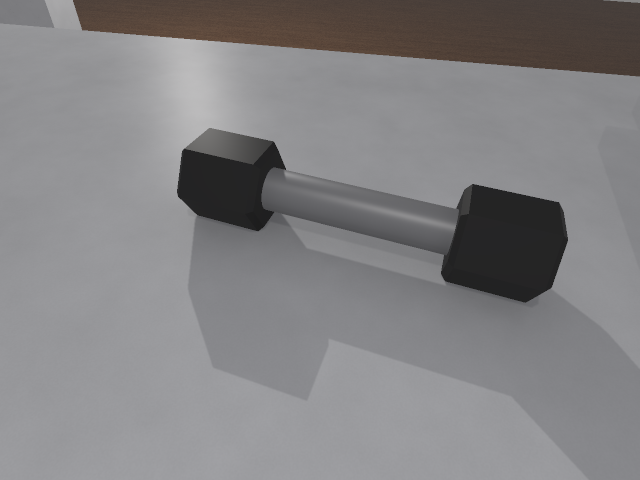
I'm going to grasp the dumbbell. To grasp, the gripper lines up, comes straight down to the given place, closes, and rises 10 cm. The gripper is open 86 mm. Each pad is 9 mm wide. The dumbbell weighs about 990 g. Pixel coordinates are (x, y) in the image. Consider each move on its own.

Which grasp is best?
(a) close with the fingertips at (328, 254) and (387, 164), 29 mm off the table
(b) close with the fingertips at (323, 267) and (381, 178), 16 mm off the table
(b)

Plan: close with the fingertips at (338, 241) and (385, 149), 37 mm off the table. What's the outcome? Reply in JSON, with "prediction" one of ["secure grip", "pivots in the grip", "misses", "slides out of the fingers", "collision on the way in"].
{"prediction": "misses"}

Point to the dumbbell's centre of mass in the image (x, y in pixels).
(357, 209)

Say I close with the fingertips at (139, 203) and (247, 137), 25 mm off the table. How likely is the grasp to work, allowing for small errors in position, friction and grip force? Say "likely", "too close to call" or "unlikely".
unlikely

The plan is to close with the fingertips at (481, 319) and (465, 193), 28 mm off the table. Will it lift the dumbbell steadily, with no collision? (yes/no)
no

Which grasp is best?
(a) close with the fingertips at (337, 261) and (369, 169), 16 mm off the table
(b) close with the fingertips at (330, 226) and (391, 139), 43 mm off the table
(a)

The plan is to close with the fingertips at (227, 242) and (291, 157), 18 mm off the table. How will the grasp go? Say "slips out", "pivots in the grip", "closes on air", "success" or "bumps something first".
pivots in the grip

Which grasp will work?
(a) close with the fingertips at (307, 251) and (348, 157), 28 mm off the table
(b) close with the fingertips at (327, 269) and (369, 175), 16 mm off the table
(b)
